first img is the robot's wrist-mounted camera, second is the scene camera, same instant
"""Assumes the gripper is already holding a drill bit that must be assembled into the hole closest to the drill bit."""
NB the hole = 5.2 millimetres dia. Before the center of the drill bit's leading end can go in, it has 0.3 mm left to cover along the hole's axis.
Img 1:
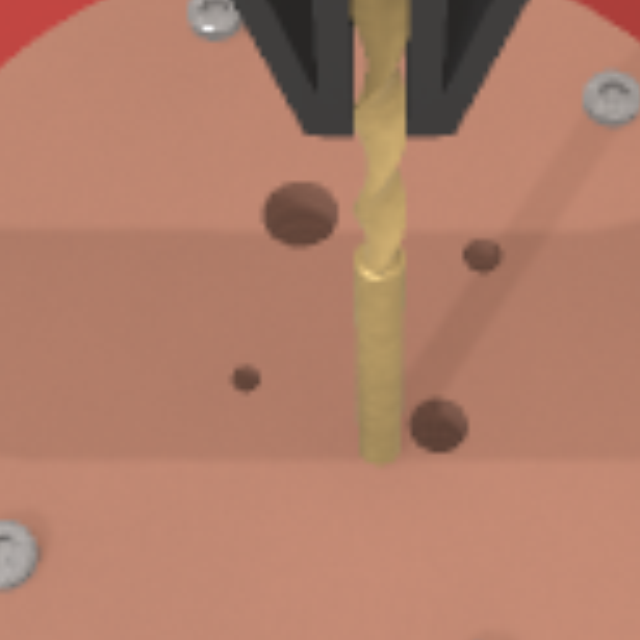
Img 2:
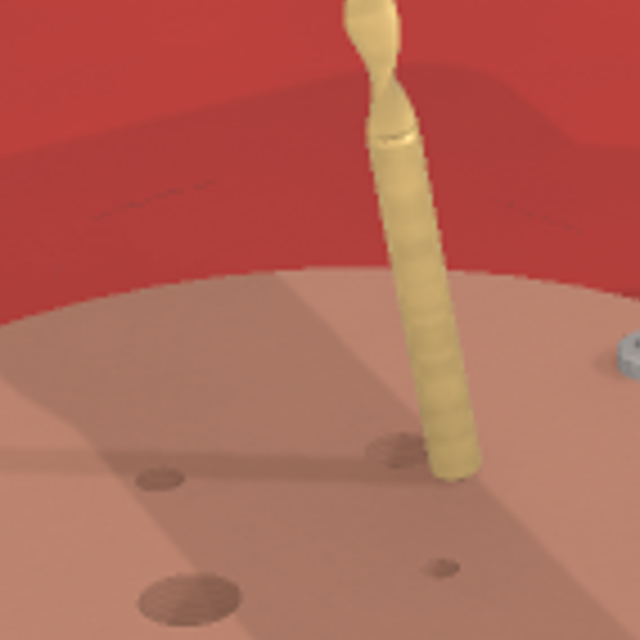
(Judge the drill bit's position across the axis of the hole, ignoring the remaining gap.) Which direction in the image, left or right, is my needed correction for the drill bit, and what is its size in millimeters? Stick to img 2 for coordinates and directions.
Left, 4.1 mm

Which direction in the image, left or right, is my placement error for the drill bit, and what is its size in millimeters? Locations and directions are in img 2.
Right, 4.1 mm

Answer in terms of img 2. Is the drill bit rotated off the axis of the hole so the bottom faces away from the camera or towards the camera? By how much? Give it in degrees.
3 degrees away

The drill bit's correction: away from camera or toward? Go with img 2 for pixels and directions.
Away from the camera.

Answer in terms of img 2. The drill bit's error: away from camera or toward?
Toward the camera.
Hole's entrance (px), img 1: (438, 425)
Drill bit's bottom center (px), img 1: (379, 448)
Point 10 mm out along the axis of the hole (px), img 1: (443, 379)
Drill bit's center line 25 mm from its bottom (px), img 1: (379, 282)
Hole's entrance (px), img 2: (399, 450)
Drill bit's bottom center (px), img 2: (457, 469)
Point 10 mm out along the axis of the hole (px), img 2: (393, 329)
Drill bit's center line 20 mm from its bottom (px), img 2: (411, 232)
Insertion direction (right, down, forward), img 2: [0.05, 0.90, 0.42]
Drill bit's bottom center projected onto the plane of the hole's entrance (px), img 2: (457, 473)
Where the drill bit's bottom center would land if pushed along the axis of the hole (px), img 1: (379, 449)
